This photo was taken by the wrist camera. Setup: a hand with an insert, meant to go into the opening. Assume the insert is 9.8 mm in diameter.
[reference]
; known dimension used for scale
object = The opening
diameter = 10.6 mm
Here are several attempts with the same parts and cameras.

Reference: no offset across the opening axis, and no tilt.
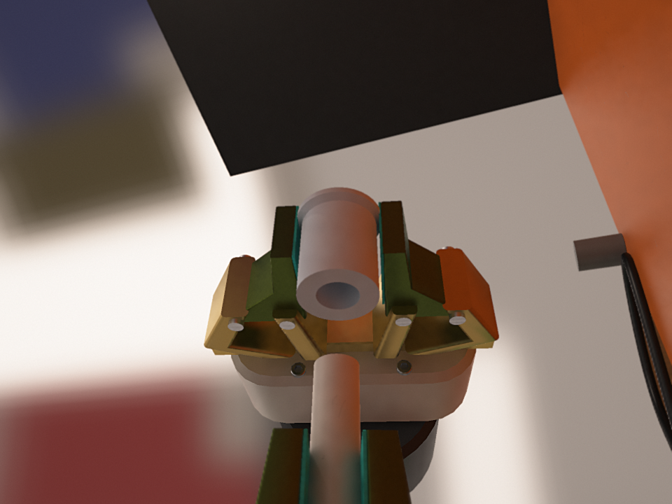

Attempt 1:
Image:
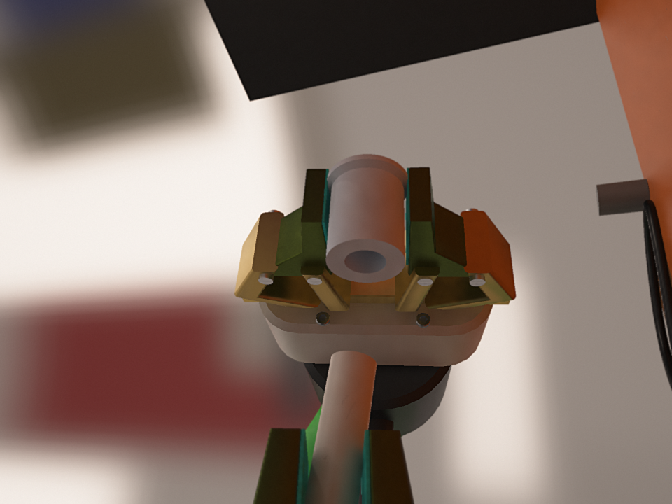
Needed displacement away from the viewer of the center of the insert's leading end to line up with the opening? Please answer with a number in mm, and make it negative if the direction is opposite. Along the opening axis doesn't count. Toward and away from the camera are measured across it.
6
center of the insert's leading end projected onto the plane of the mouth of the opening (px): (358, 248)

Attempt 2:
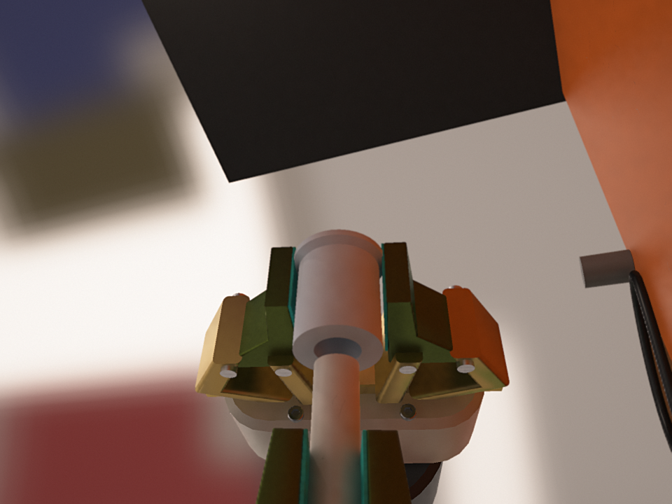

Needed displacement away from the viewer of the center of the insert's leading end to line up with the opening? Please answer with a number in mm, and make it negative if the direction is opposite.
0
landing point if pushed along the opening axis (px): (336, 350)

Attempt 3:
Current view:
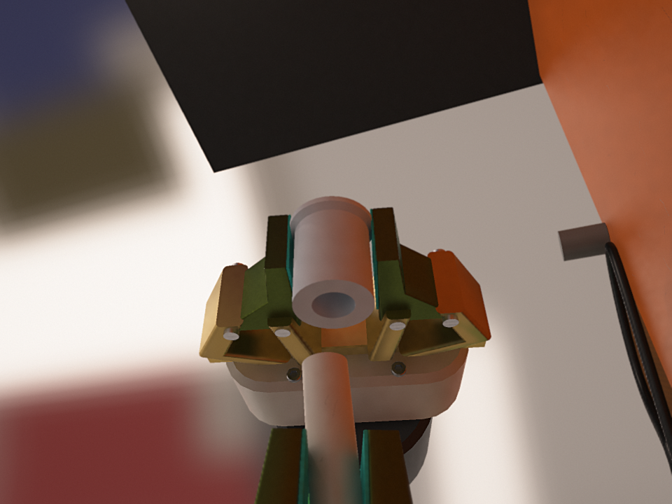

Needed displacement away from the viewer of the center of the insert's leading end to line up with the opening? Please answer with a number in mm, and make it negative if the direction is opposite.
4
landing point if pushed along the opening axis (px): (324, 296)

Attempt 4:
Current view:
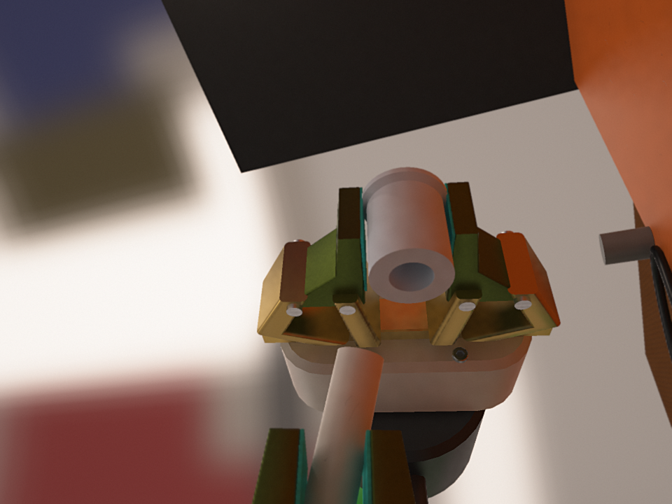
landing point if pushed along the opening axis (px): (359, 277)

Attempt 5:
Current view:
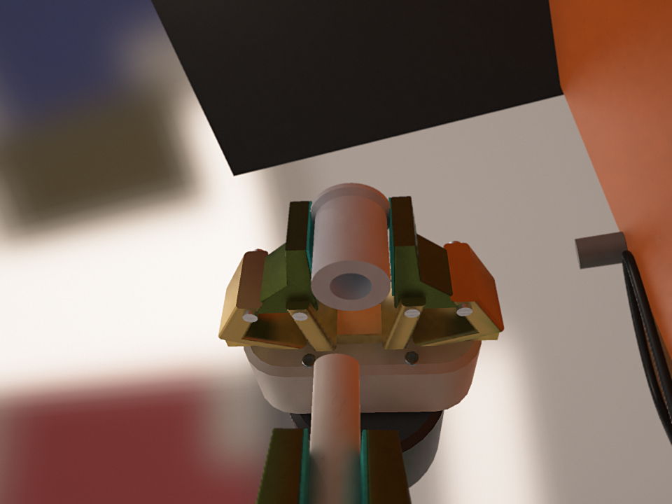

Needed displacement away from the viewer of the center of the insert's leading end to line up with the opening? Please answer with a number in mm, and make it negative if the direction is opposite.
3
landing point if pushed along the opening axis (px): (338, 279)

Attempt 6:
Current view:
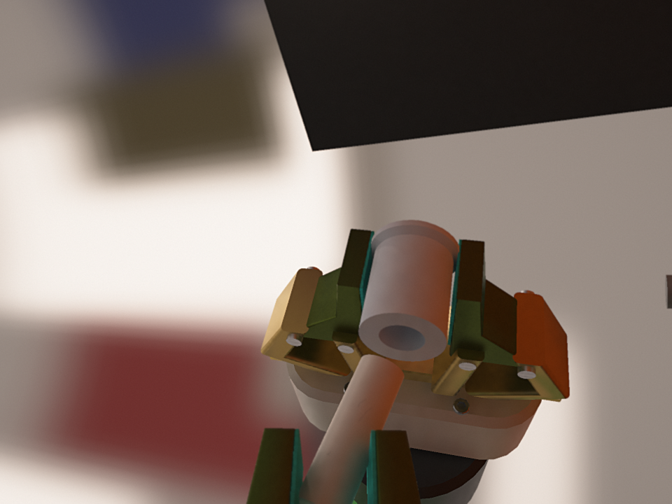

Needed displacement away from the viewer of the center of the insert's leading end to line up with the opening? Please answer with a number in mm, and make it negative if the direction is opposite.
4
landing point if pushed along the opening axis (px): (389, 327)

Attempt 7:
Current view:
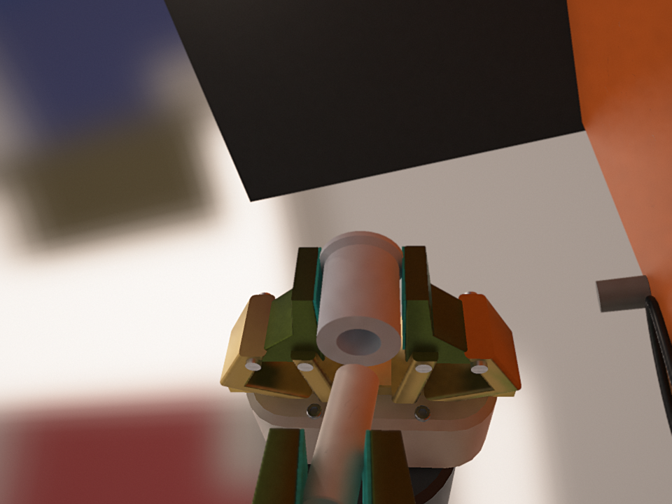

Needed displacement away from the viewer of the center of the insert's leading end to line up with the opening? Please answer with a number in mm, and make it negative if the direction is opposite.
1
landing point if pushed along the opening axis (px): (358, 339)
